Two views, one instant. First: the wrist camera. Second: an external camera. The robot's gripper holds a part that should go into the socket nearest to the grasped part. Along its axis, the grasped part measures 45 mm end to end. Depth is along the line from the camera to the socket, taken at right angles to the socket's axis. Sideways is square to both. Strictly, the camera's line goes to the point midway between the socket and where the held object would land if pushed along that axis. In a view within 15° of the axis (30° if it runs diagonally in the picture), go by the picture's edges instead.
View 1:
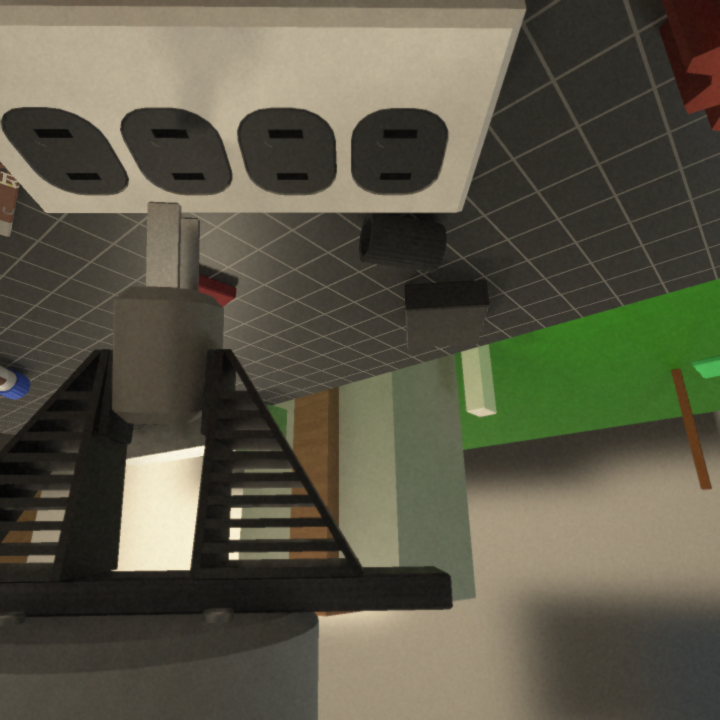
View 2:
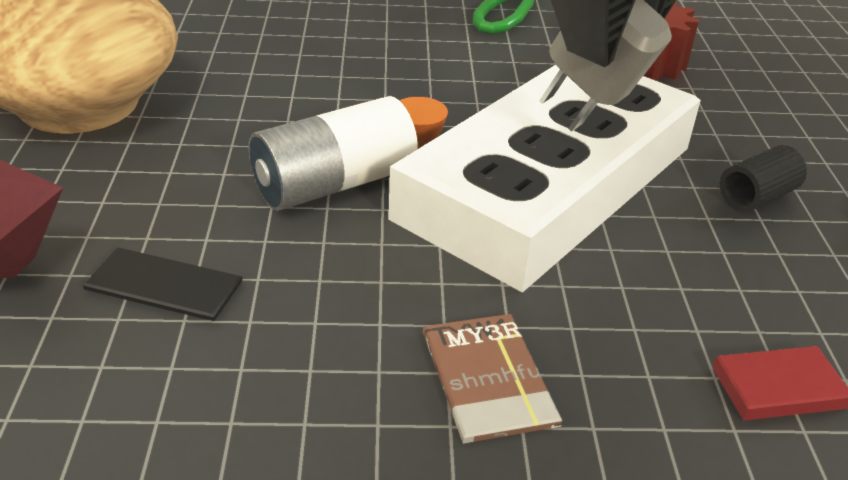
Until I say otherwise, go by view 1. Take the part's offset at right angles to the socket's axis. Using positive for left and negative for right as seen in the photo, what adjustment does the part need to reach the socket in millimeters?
+0.8 mm
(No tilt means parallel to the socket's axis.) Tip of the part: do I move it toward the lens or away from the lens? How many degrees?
Away from the lens, 23°
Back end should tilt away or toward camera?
toward
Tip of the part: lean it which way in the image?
Right
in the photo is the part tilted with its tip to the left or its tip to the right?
left
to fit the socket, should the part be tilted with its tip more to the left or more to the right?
right
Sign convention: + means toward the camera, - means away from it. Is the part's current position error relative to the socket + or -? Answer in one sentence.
The error is -.
